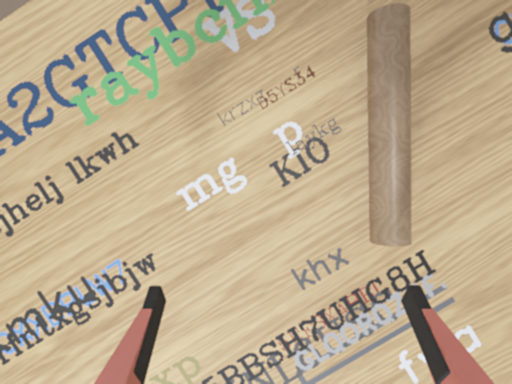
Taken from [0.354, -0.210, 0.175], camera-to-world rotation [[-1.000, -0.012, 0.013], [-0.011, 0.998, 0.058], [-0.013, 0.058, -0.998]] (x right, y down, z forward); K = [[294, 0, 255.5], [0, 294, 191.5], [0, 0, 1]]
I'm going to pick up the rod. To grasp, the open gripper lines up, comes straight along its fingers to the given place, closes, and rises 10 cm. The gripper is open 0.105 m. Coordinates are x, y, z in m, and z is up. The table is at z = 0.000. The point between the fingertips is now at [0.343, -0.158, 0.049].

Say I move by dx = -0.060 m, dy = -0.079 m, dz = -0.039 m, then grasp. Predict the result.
It's held firmly, and lifts cleanly.
